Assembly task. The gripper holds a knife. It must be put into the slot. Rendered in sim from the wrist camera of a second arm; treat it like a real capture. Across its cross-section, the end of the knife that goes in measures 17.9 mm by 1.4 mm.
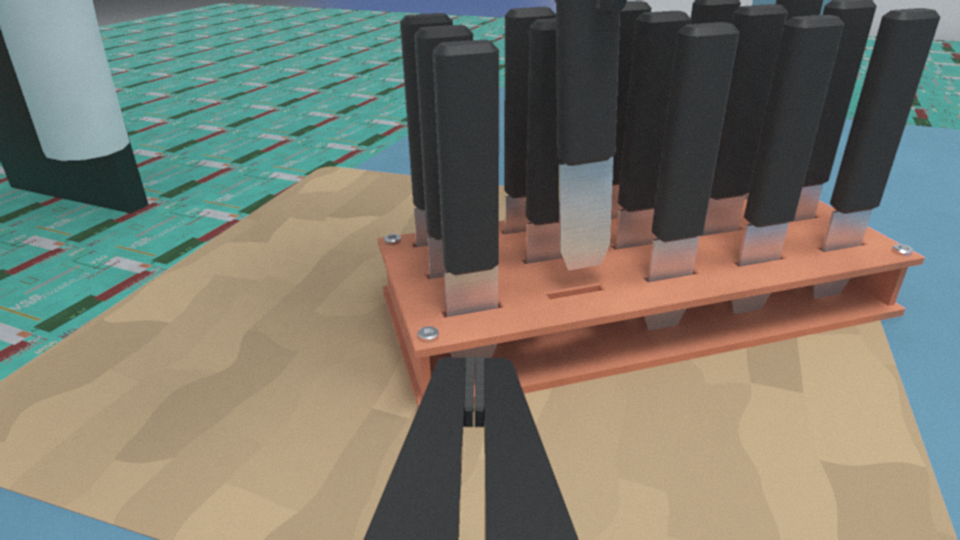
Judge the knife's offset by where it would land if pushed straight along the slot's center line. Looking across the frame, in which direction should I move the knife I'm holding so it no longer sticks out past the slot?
To the left.
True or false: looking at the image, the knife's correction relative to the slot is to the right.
False
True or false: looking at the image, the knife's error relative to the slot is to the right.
True
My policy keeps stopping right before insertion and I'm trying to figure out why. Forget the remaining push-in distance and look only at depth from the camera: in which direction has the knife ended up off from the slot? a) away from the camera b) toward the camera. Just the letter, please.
a
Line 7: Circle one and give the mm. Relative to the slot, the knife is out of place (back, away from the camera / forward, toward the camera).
Back, away from the camera, 3.3 mm
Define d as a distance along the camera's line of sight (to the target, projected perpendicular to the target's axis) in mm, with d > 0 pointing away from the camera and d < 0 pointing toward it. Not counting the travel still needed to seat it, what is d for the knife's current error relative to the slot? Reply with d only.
3.3
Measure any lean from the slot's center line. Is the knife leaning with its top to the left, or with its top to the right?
Top to the left
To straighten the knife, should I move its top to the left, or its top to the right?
Top to the right
